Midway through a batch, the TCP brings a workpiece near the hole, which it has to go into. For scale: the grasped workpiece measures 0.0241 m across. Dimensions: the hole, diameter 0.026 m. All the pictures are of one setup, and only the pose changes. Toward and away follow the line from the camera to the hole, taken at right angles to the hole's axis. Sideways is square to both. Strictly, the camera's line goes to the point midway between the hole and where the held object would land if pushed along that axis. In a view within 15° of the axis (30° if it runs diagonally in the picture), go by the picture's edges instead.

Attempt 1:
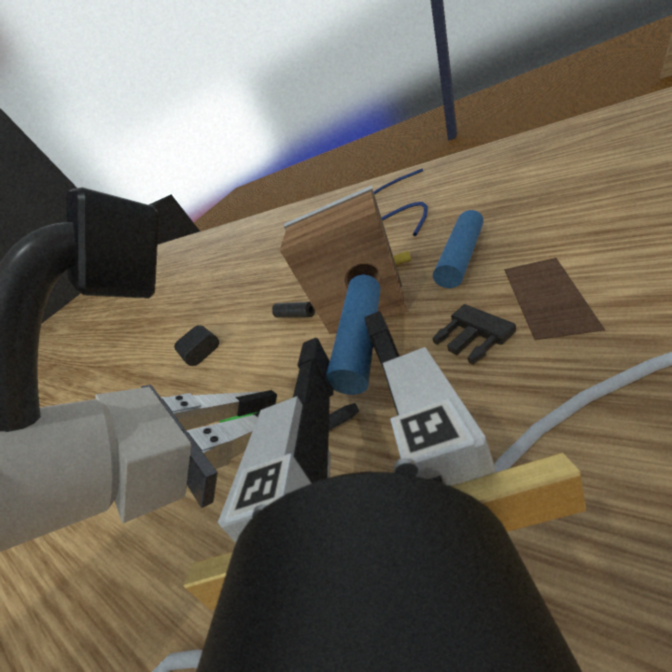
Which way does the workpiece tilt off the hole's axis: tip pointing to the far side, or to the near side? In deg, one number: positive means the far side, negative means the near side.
-2
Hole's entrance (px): (363, 280)
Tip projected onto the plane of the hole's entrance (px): (363, 280)

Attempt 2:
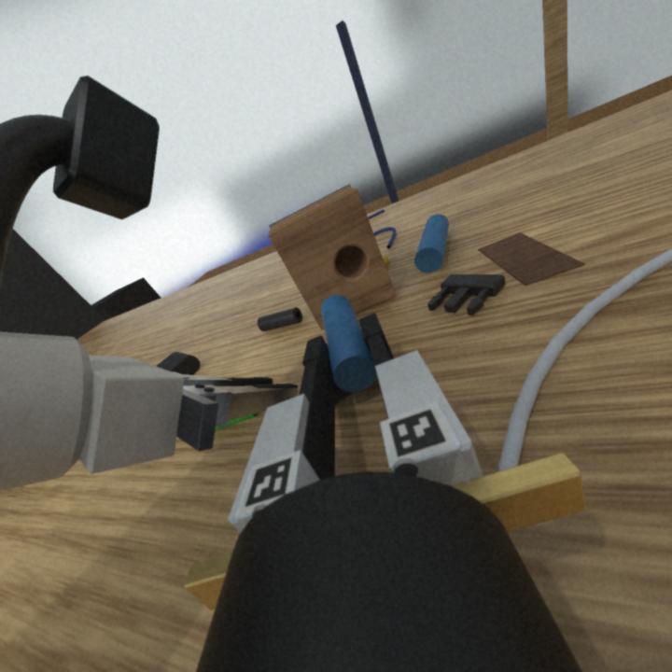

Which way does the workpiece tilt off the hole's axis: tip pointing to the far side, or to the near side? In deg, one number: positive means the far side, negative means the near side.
0
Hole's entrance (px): (351, 263)
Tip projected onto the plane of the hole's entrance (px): (333, 300)

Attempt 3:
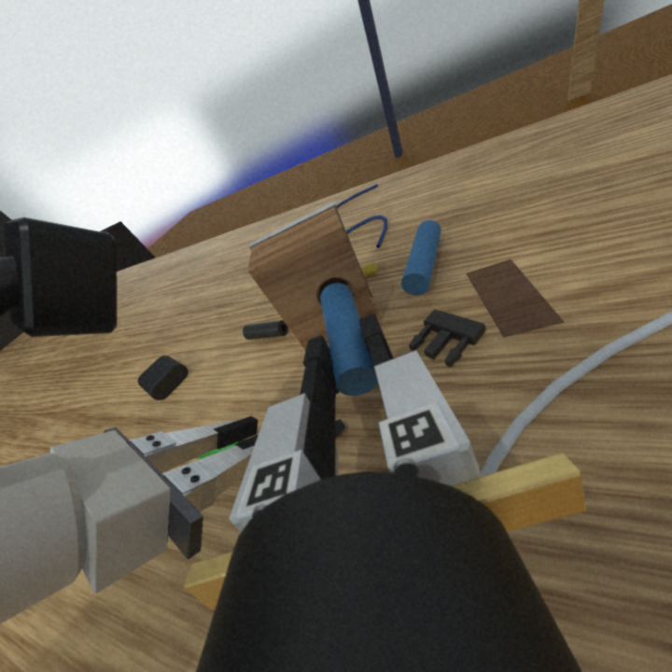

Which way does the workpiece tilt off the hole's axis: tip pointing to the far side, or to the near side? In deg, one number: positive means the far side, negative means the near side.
0
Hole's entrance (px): (335, 294)
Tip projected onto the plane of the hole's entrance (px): (335, 294)

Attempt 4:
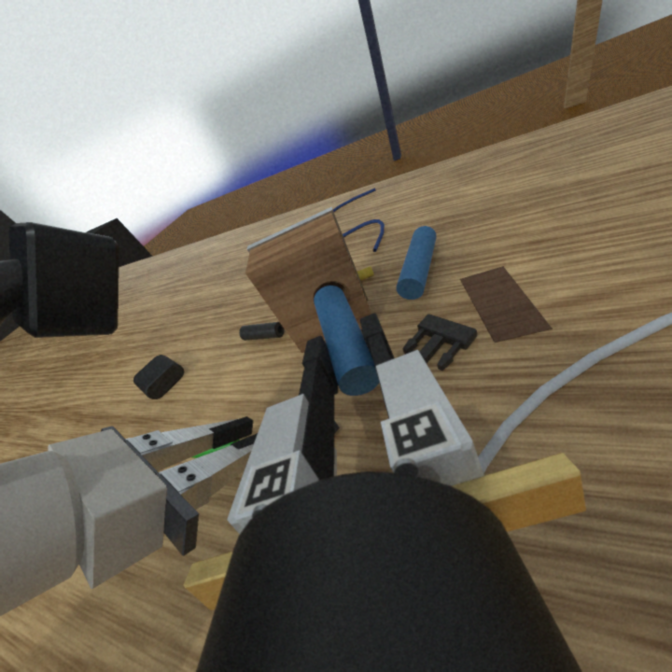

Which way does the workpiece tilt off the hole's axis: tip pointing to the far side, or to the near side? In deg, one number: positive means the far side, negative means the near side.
1
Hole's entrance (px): (331, 297)
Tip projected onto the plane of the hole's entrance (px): (328, 295)

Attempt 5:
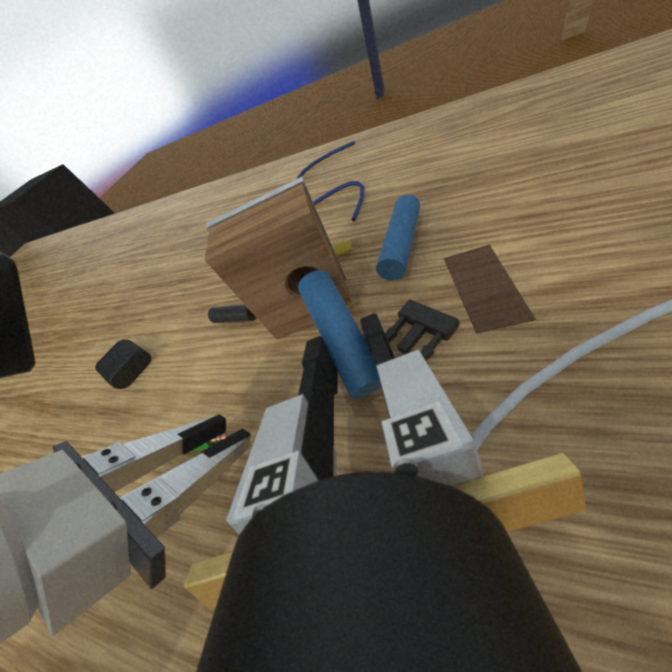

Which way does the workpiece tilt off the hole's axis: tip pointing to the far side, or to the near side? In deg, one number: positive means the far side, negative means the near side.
-12
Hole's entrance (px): (305, 283)
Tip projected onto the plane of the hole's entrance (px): (313, 279)

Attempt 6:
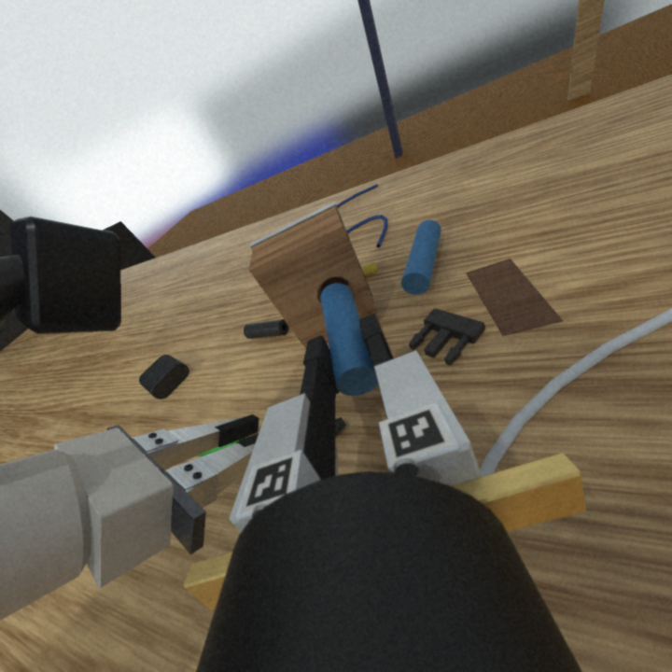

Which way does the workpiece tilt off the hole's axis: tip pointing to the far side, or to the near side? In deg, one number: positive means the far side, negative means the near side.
0
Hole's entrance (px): (336, 293)
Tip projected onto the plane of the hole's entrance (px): (335, 293)

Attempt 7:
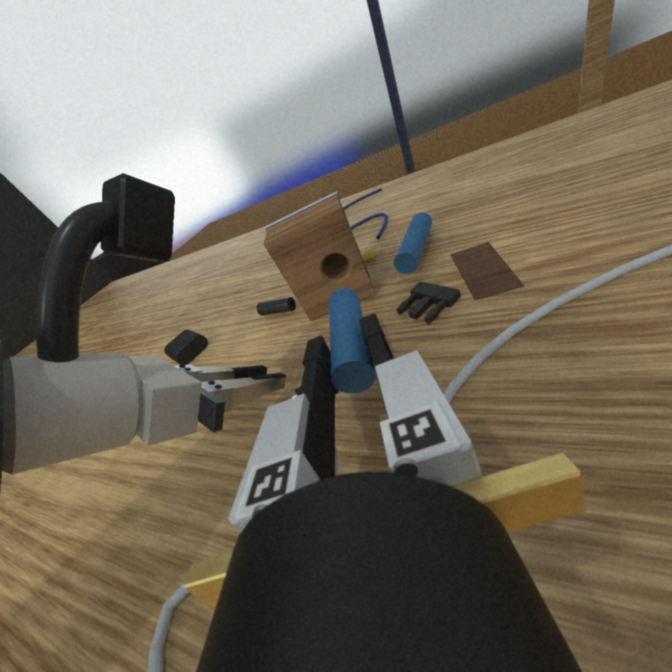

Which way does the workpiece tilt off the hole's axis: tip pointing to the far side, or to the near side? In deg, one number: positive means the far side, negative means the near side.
4
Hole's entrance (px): (335, 267)
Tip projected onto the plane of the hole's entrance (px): (337, 271)
